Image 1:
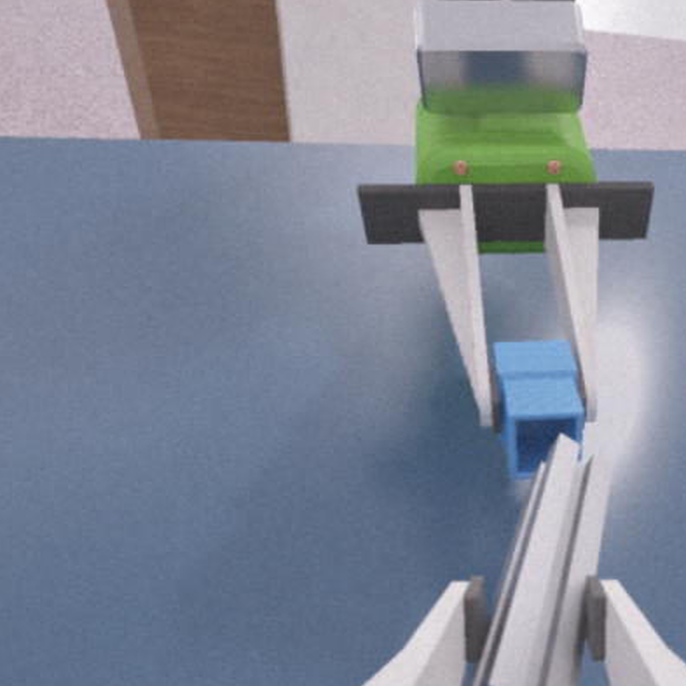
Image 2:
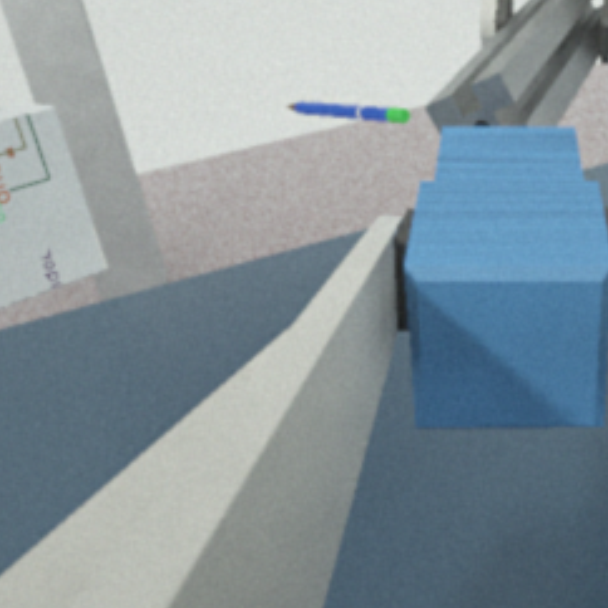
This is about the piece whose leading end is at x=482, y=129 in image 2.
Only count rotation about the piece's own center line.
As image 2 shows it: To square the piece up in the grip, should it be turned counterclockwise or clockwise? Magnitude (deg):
Clockwise, 29 degrees
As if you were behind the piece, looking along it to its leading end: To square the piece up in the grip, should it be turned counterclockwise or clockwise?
Counterclockwise
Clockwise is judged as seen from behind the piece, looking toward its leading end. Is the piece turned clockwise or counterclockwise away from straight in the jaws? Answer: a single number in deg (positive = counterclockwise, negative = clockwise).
-29
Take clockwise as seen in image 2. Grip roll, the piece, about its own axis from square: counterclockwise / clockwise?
Counterclockwise
